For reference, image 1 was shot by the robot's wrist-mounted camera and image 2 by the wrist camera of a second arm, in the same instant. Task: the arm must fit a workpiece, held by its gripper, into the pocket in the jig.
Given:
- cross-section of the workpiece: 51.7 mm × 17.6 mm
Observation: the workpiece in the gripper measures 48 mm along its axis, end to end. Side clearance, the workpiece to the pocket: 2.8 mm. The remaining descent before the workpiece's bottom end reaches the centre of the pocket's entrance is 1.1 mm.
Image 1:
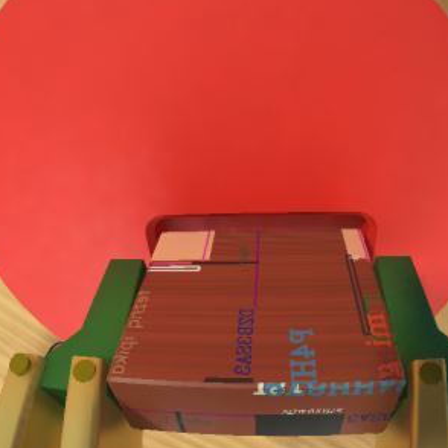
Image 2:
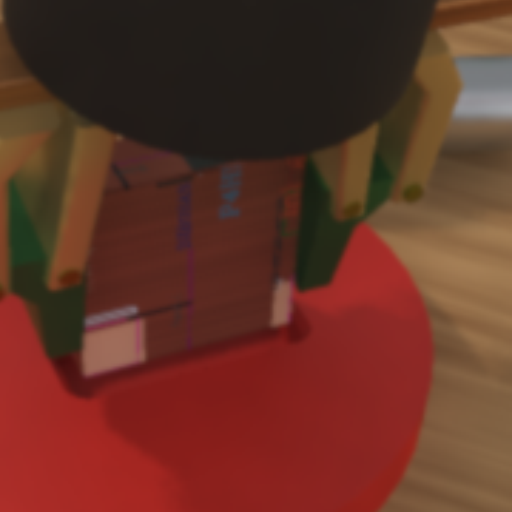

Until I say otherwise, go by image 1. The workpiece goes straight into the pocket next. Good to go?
Yes. It's lined up and straight, so push it straight in.
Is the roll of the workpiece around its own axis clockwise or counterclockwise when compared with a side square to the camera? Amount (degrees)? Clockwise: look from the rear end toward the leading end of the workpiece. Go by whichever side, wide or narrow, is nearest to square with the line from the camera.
3 degrees counterclockwise
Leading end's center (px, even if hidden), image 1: (261, 257)
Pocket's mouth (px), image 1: (261, 256)
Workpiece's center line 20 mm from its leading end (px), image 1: (259, 309)
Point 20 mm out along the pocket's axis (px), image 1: (259, 308)
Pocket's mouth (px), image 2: (177, 332)
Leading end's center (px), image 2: (176, 327)
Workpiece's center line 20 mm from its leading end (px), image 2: (176, 258)
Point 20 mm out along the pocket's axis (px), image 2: (177, 264)
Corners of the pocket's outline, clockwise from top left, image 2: (44, 332), (266, 275), (308, 332), (77, 396)
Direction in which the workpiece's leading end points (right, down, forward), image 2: [-0.05, 0.70, 0.71]
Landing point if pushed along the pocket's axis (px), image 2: (176, 330)
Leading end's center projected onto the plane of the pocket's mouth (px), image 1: (261, 254)
